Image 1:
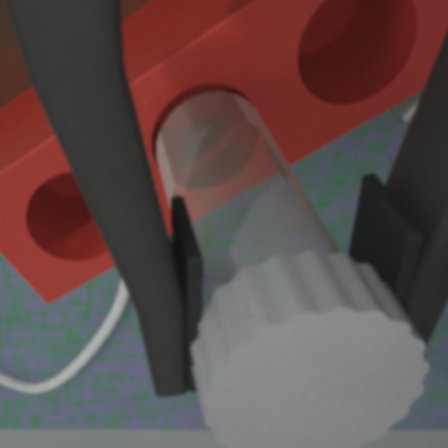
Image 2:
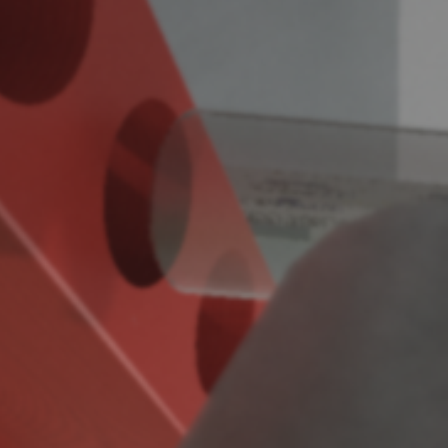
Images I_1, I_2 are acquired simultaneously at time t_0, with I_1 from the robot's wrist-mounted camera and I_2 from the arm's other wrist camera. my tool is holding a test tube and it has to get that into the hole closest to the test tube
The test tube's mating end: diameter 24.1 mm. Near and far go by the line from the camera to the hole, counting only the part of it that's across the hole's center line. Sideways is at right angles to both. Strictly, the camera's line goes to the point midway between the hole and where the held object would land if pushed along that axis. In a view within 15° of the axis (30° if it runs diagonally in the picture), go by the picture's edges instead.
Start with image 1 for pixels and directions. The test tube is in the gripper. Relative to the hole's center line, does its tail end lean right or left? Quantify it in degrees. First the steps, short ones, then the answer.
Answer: Leading end at (209, 144)
50 mm back along its center line: (263, 273)
If it were straight, that would be at (263, 273)
The difference has a component of 0.0 px left
At about 6.22 px/mm, that's 0.0 / 6.22 = 0.0 mm
Its tail end leans asin(0.0 / 50) = 0° that way
=> 0°
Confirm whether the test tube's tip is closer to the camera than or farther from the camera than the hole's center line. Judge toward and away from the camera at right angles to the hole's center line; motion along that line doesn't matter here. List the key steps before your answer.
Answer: Image 1: leading end at (209, 144), hole at (205, 139)
Image 2: leading end at (187, 200), hole at (152, 194)
Let g be the gap along the axis, d the offset away from image 1's camera, and s the offset to the right in image 1
s ≈ 0.4 mm
In image 1 it looks 1.5 mm out along the axis: 0.45 g + 0.9 d = 1.5
In image 2 it looks 4.2 mm out along the axis: 0.91 g + 0.27 d - 0.32 s = 4.2
Solving: g = 5.0 mm, d = -0.8 mm
=> closer
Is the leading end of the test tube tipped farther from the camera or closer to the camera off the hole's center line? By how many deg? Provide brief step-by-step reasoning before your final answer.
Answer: If it were straight, the test tube would be seen about 27° from end-on
It's seen about 27° from end-on
Its tail end leans 27 - 27 = 0°
=> 0°
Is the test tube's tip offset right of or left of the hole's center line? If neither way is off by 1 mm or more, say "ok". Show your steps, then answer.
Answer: Leading end at (209, 144), hole at (205, 139)
Gap along the axis ≈ 5.0 mm
Pushed straight in, it lands at (205, 135)
Its miss has a component of 1.6 px right
Scale that way ≈ 4.54 px/mm
Offset = 1.6 / 4.54 = 0.4 mm
=> ok
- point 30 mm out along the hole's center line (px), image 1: (232, 204)
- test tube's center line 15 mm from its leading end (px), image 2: (302, 210)
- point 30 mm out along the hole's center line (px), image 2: (381, 214)
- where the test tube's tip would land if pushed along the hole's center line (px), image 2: (149, 197)
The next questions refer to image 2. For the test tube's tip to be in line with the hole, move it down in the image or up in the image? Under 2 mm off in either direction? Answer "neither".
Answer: neither
